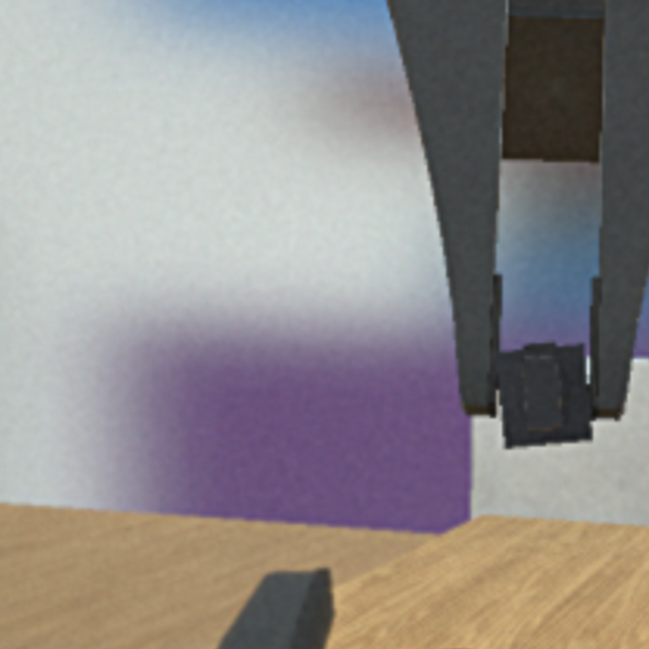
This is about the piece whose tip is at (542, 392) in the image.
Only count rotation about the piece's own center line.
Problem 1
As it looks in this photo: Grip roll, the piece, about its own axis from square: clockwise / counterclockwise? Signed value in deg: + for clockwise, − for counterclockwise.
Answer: -7
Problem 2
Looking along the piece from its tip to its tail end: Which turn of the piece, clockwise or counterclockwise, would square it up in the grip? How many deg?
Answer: Clockwise, 7°
